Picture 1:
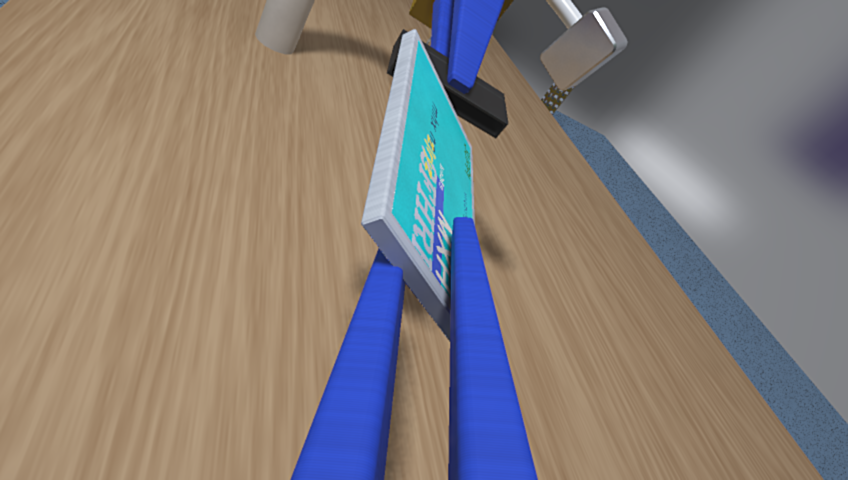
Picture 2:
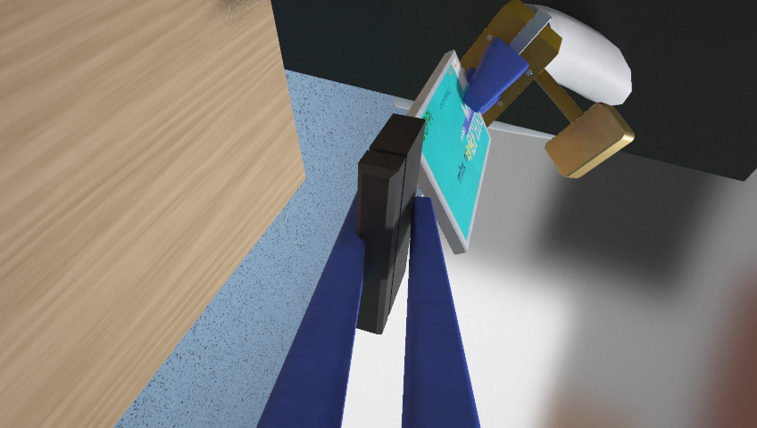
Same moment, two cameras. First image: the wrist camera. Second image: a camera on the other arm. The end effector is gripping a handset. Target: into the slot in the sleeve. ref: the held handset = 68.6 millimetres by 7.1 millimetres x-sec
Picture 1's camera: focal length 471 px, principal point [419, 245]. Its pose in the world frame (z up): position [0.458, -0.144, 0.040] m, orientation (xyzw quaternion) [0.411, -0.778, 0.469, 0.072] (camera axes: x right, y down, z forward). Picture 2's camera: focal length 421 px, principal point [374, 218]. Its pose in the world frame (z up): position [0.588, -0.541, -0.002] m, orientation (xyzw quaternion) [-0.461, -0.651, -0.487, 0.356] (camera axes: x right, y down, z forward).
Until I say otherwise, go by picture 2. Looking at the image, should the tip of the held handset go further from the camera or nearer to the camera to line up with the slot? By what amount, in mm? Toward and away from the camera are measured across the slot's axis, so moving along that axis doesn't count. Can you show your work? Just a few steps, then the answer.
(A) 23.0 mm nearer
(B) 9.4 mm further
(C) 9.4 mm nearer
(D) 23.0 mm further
Picture 2: tip at [432, 198], slot at [400, 201]
Picture 1: tip at [440, 96], slot at [449, 99]
Let g be the gap along the axis, d the offset away from picture 2's camera, and s the offset to the right in picture 2
s ≈ 11.9 mm
In picture 2 it looks 7.5 mm out along the axis: 0.6 g - 0.8 d + 0.05 s = 7.5
In picture 1 it looks -4.7 mm across the axis (right is positive): -0.94 d + 0.35 s = -4.7
Solving: g = 24.1 mm, d = 9.4 mm
Answer: C

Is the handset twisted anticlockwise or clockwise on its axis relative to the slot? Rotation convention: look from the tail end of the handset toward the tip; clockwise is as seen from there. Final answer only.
Clockwise

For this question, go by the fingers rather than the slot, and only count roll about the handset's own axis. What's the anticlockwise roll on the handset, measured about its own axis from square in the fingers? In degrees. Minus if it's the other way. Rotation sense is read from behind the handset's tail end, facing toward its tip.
28
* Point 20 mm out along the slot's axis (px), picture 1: [449, 118]
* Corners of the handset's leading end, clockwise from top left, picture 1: [403, 35], [415, 29], [470, 147], [460, 151]
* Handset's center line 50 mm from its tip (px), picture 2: [450, 149]
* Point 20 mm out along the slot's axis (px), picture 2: [412, 176]
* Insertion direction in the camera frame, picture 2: [-0.30, 0.57, -0.76]
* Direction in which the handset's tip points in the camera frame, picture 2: [-0.30, 0.57, -0.76]
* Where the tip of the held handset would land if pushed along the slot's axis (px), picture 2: [420, 229]
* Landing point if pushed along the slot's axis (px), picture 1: [441, 74]

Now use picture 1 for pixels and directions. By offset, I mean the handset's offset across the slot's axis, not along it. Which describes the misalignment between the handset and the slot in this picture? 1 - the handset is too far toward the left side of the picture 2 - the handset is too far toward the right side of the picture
1

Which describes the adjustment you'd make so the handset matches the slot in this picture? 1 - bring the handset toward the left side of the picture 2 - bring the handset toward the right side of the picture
2
